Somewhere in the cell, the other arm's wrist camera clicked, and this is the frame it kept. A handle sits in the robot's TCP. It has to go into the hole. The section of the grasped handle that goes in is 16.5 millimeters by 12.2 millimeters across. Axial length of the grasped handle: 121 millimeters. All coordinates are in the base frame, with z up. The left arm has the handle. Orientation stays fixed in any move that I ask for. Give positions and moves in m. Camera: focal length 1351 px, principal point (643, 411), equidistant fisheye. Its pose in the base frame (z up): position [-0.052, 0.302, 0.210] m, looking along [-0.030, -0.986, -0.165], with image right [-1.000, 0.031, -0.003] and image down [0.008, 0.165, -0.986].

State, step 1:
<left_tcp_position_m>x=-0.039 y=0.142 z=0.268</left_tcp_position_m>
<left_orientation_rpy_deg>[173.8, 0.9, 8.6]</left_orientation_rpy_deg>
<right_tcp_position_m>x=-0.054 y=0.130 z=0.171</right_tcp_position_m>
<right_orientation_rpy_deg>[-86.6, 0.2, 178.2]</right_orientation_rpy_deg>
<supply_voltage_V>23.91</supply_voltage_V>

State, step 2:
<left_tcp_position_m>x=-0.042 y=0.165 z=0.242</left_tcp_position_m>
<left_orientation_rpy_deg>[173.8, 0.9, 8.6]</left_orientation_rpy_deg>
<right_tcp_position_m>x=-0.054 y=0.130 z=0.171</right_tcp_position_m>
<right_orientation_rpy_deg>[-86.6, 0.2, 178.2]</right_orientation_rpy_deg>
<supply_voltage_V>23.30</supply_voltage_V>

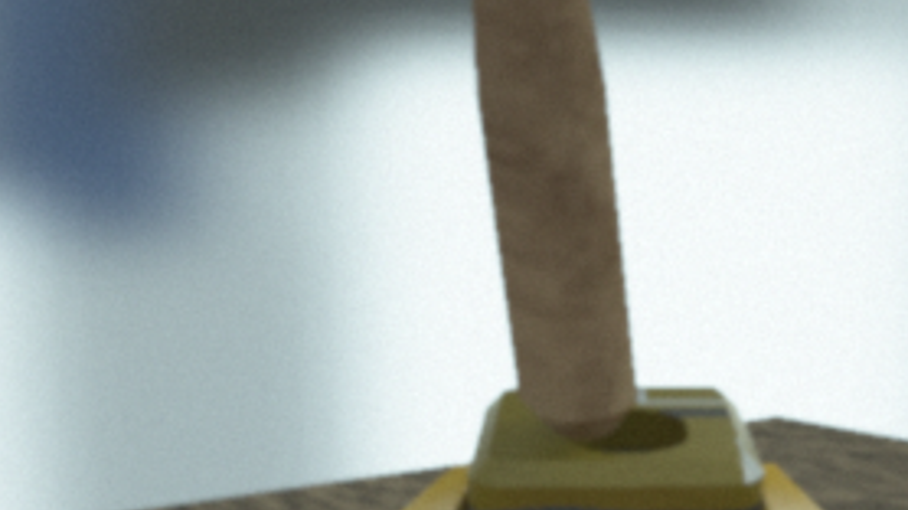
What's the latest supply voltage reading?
23.30 V
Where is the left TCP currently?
x=-0.042 y=0.165 z=0.242
